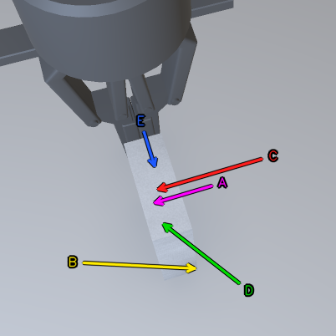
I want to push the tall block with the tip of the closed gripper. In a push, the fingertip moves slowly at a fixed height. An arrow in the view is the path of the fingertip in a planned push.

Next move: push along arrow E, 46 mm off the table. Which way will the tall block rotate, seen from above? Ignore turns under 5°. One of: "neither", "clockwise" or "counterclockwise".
neither
